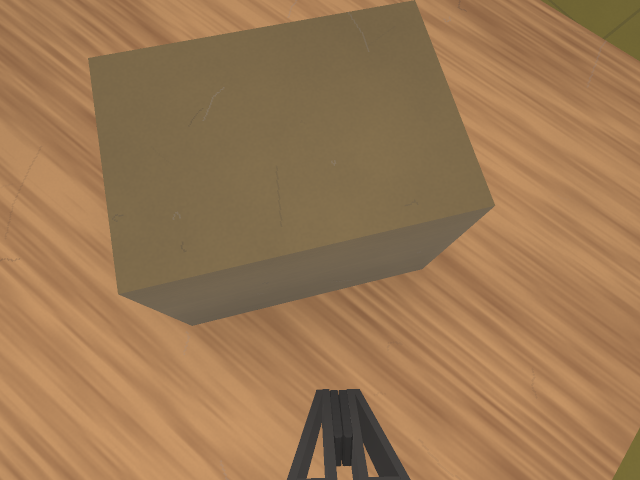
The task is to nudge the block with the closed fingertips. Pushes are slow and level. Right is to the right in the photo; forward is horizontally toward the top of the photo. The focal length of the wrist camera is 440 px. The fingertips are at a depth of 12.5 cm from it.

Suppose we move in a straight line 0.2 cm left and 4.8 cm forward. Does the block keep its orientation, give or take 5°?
No.
